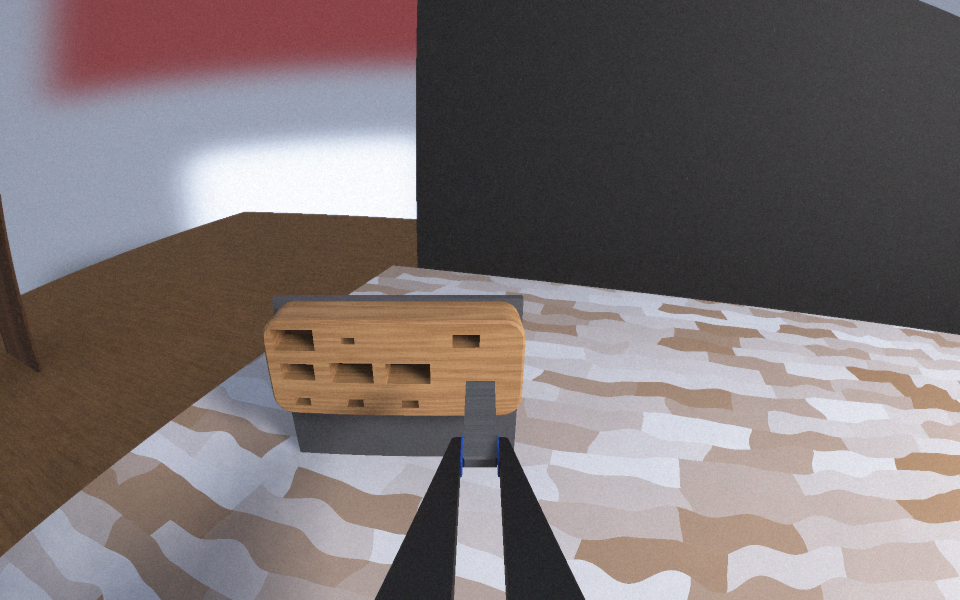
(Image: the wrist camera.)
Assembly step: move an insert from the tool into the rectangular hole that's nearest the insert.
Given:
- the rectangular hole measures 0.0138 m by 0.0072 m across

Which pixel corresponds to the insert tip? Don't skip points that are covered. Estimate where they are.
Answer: (480, 385)

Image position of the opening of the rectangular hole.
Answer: (466, 341)

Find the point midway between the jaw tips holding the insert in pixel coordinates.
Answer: (480, 443)

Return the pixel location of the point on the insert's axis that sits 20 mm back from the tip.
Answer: (480, 415)

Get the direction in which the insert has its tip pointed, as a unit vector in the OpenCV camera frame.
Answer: [0.00, -0.44, 0.90]

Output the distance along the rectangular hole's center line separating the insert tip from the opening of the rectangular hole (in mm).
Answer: 42.1

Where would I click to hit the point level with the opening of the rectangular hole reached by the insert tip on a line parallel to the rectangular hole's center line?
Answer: (476, 342)

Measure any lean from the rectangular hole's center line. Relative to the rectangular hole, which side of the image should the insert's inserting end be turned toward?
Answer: Left

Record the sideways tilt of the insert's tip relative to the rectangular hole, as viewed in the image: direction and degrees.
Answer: Right, 3°

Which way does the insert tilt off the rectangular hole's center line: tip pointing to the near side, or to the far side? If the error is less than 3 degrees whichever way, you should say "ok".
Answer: near side

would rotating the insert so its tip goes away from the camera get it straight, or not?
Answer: yes
